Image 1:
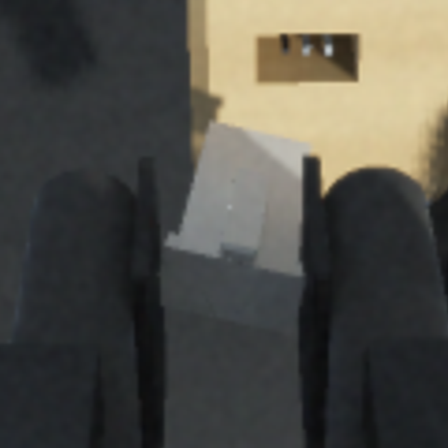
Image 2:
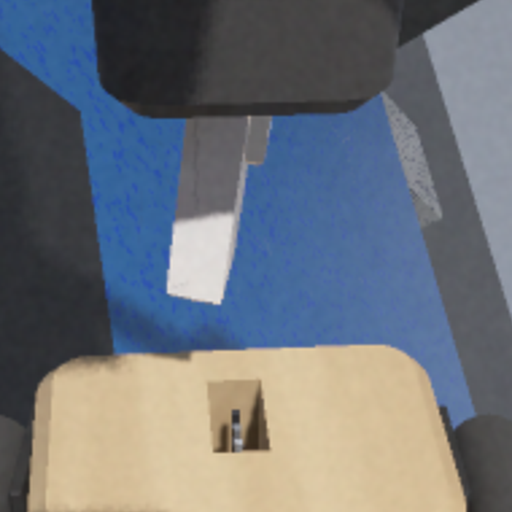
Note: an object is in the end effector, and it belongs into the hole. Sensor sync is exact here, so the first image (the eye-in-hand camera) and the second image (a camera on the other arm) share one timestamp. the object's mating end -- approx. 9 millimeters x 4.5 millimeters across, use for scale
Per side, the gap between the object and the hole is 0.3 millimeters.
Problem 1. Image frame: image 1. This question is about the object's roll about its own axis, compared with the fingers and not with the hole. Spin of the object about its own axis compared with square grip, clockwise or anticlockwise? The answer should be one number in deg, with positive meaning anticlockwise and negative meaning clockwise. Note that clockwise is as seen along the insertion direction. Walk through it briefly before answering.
Across its tip, its midline runs from (205, 141) to (305, 165)
Square in the fingers, that would run from (204, 152) to (307, 155)
So it's rolled about 12° clockwise
=> -12
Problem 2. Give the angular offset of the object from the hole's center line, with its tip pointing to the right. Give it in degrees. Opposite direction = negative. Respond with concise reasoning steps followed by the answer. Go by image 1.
Tip at (255, 153)
20 mm back along its center line: (234, 263)
If it were straight, that would be at (261, 295)
The difference has a component of 24.4 px to the left
At about 13.11 px/mm, that's 24.4 / 13.11 = 1.9 mm
Its tail end leans asin(1.9 / 20) = 5° that way, so its tip points to the right
=> 5
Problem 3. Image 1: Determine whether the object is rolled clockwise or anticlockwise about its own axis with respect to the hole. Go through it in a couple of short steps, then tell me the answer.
Across its tip, its midline runs from (205, 141) to (305, 165)
Matched to the hole, that would run from (204, 151) to (307, 155)
So it's rolled about 12° clockwise
=> clockwise
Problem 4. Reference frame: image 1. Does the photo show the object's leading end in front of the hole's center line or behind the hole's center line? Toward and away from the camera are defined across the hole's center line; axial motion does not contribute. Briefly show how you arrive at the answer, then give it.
Image 1: tip at (255, 153), hole at (307, 58)
Image 2: tip at (201, 276), hole at (237, 414)
Let g be the gap along the axis, d the offset away from image 1's camera, and s the offset to the right in image 1
s ≈ -5.2 mm
In image 1 it looks 7.6 mm out along the axis: 0.49 g + 0.87 d + 0.03 s = 7.6
In image 2 it looks 11.7 mm out along the axis: 0.74 g - 0.11 d - 0.67 s = 11.7
Solving: g = 11.5 mm, d = 2.5 mm
=> behind
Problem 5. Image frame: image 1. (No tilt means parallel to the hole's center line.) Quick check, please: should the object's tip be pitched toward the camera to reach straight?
Yes
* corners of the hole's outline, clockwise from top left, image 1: (255, 34), (360, 33), (358, 82), (256, 83)
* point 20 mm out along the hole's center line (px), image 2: (240, 220)
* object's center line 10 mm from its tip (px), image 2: (216, 163)
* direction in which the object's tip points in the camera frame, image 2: [-0.14, 0.73, 0.66]
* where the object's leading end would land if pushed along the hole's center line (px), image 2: (202, 379)
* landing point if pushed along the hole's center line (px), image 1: (253, 86)
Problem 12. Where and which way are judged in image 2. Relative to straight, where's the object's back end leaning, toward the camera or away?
It's leaning away from the camera.
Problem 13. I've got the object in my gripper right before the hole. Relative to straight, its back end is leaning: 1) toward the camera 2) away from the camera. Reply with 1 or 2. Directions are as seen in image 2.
2
